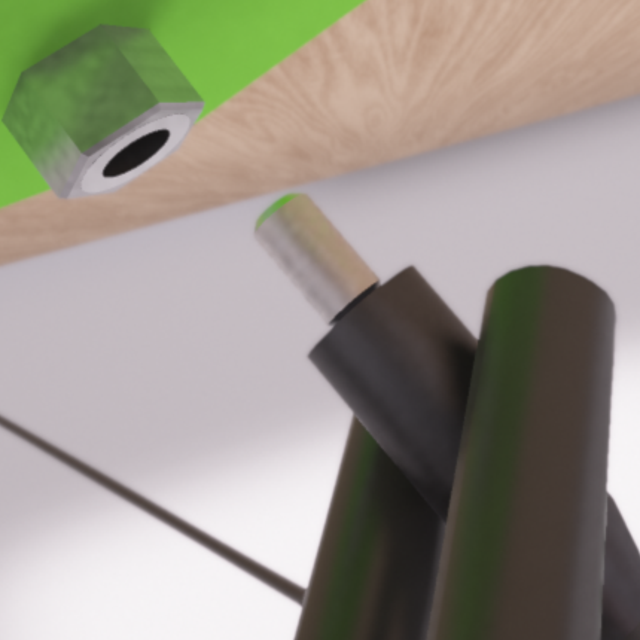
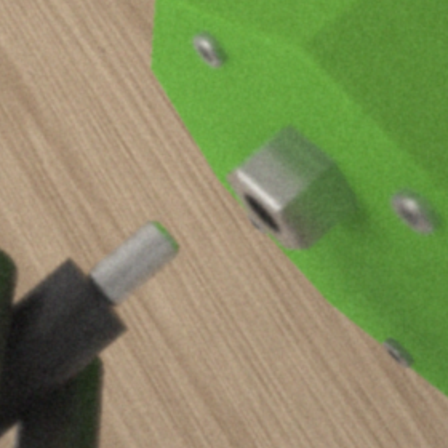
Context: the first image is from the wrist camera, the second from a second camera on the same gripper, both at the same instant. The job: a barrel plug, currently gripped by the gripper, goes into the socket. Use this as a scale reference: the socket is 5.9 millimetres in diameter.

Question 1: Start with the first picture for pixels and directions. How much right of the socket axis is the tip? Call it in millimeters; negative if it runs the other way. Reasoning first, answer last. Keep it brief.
Tip at [274, 208], socket at [136, 153]
Gap along the axis ≈ 8.9 mm
Pushed straight in, it lands at [210, 124]
Its miss has a component of 75.9 px right
Scale that way ≈ 12.99 px/mm
Offset = 75.9 / 12.99 = 5.8 mm
Answer: 5.8
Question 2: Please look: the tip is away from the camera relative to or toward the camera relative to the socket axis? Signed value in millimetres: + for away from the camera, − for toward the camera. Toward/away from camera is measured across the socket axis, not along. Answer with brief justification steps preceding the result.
The first picture: tip at [274, 208], socket at [136, 153]
The second picture: tip at [168, 233], socket at [262, 212]
Let g be the gap along the axis, d the offset away from the first picture's camera, and s the offset to the right in the first picture
s ≈ 5.8 mm
In the first picture it looks 10.0 mm out along the axis: 0.95 g + 0.32 d - 0.01 s = 10.0
In the second picture it looks -5.2 mm across the axis (down is positive): -1.0 d - 0.06 s = -5.2
Solving: g = 9.0 mm, d = 4.9 mm
Answer: 4.9
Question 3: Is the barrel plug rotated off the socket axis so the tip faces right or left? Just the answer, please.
Left
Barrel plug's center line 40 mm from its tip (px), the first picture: [605, 598]
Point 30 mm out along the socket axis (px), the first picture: [372, 468]
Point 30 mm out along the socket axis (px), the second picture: [55, 389]
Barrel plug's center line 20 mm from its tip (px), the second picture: [40, 342]
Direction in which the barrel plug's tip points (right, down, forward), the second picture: [0.77, -0.64, 0.04]
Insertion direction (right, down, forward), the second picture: [0.77, -0.63, 0.09]
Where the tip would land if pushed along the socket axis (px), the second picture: [224, 186]
